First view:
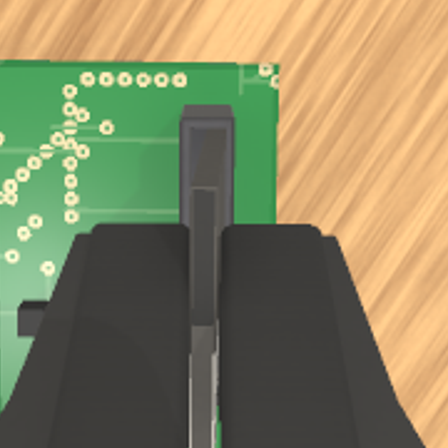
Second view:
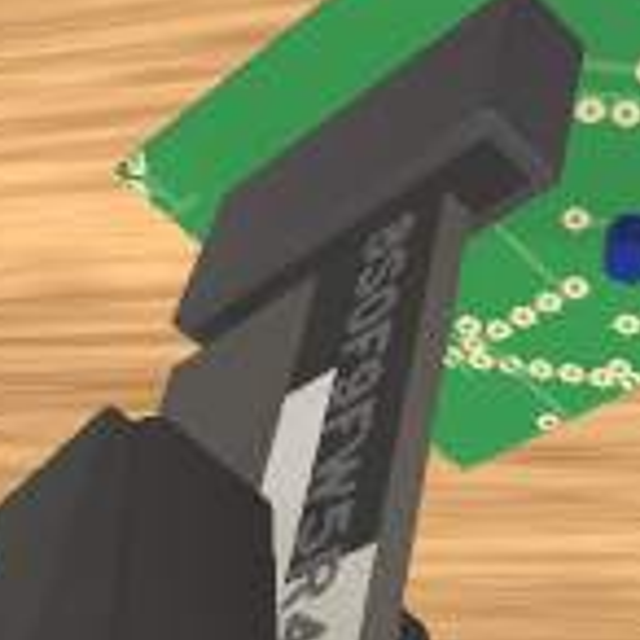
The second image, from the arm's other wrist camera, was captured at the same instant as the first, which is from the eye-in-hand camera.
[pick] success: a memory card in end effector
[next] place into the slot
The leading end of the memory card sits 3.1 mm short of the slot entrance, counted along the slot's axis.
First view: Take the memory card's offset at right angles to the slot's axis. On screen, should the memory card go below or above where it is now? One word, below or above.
below
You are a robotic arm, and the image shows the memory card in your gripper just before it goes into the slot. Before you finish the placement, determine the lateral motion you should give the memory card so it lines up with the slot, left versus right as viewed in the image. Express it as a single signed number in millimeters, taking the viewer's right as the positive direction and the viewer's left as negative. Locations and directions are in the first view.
-1 mm
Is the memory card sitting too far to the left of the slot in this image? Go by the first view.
No
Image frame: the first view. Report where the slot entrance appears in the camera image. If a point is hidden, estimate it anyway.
(206, 236)
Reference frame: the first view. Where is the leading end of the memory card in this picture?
(215, 231)
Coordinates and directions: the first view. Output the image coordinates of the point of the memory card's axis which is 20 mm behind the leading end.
(208, 286)
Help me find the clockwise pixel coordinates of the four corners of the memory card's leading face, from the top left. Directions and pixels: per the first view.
(207, 127), (226, 128), (223, 331), (205, 330)
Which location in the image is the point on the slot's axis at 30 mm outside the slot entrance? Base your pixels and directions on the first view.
(205, 323)
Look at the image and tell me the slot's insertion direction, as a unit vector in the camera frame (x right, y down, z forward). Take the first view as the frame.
[-0.02, -0.16, 0.99]
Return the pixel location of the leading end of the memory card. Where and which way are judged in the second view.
(311, 293)
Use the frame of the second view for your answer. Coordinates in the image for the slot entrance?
(349, 261)
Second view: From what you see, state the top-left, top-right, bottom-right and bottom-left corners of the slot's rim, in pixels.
(192, 329), (486, 135), (533, 181), (235, 365)
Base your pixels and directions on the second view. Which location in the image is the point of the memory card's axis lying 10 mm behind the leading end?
(279, 414)
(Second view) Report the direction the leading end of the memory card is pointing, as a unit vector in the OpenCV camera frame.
[0.21, -0.71, 0.67]
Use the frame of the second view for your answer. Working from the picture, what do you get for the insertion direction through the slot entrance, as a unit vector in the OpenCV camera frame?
[0.24, -0.69, 0.68]
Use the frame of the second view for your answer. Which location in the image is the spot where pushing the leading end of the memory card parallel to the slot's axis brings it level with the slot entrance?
(322, 260)
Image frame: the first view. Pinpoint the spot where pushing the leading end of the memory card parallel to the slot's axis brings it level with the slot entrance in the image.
(215, 225)
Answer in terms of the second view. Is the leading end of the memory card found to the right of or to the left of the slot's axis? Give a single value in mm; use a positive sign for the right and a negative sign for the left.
-2
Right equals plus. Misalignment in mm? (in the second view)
-2 mm
